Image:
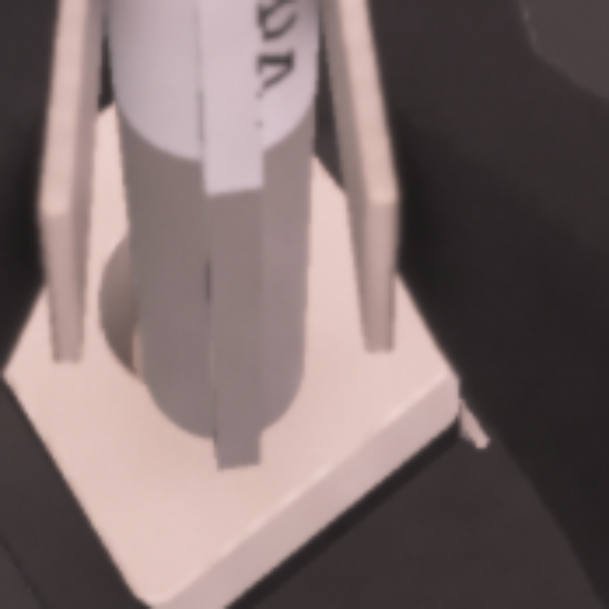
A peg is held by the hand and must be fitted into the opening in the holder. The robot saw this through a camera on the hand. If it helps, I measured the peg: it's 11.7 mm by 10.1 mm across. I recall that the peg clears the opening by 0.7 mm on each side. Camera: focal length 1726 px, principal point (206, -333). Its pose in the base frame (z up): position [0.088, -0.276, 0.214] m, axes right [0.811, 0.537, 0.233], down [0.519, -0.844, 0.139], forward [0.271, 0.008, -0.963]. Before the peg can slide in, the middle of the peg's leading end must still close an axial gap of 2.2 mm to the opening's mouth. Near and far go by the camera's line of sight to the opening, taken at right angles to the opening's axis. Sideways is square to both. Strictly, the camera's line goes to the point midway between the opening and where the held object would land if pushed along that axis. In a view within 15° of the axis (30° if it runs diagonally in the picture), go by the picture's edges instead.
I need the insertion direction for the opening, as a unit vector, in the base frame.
[0.62, -0.40, -0.68]
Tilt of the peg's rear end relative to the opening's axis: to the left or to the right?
right
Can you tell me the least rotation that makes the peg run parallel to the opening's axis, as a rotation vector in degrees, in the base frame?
[10, 3, 8]
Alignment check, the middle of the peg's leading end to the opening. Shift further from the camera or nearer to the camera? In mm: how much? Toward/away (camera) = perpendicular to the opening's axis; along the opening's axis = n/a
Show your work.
Tip at (223, 358), opening at (185, 294)
Gap along the axis ≈ 2.2 mm
Pushed straight in, it lands at (227, 366)
Its miss has a component of 83.9 px nearer to the camera
Scale that way ≈ 15.96 px/mm
Offset = 83.9 / 15.96 = 5.3 mm
Answer: further, 5.3 mm
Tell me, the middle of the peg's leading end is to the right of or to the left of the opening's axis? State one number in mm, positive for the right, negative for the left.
0.3
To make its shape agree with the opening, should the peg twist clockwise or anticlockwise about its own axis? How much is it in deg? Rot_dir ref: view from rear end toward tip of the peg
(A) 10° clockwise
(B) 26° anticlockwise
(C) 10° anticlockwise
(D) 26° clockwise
B
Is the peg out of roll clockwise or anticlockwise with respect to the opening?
clockwise
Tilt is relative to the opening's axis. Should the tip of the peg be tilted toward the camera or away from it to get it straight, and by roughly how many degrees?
Away from the camera, 8°
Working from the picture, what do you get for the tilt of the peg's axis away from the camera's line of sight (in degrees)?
25°
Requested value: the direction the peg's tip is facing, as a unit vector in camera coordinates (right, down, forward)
[0.02, 0.72, 0.69]
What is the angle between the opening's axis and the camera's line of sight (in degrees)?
17°
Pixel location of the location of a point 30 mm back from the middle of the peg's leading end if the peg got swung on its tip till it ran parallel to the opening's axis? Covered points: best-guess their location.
(148, 211)
